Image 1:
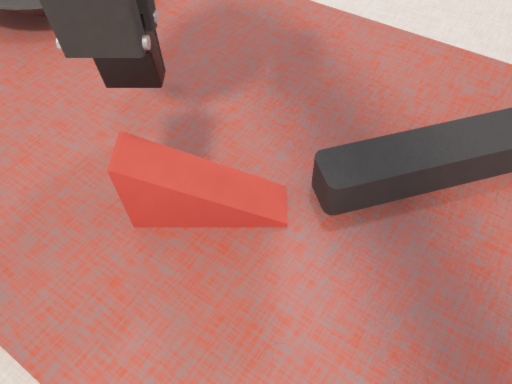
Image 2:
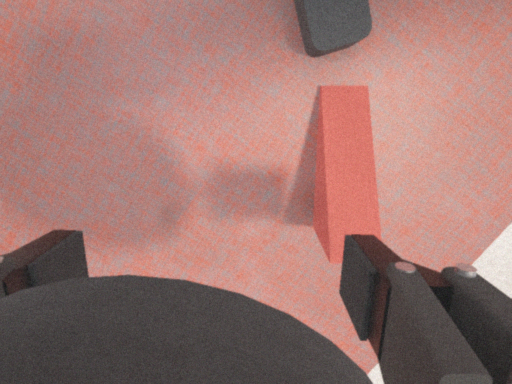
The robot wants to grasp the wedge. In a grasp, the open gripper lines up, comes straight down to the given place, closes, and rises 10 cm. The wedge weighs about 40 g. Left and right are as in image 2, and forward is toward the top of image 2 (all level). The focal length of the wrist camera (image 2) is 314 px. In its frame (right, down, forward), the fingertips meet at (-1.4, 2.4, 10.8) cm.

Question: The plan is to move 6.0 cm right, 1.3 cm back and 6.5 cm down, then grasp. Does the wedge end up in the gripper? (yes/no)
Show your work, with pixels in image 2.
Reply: Open fingertips: (260, 224) and (418, 227)
Their height above the table: 0.9 cm
Way in: clear.
The fingers overlap it by 3.5 cm from their tips.
Width at the pads: 2.3 cm
Once gripped, the pads press on it head-on.
Weight: about 40 g
Center of mass: (343, 187), 2.3 cm horizontally from the middle of where it's gripped
The pads can hold that.
Answer: yes

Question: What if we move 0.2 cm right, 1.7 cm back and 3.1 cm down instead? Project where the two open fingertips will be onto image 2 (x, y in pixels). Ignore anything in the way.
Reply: (132, 262) and (325, 265)

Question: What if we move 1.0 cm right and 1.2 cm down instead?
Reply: (131, 245) and (360, 248)

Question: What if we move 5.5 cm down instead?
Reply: (143, 207) and (313, 210)

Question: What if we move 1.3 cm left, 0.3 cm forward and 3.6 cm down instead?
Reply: (99, 215) and (292, 218)

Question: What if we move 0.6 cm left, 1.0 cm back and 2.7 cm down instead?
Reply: (109, 251) and (309, 254)

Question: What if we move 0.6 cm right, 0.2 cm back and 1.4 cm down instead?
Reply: (123, 247) and (348, 251)

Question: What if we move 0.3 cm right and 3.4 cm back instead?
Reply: (108, 343) and (342, 346)

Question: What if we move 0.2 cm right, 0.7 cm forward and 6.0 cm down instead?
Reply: (148, 192) and (316, 195)
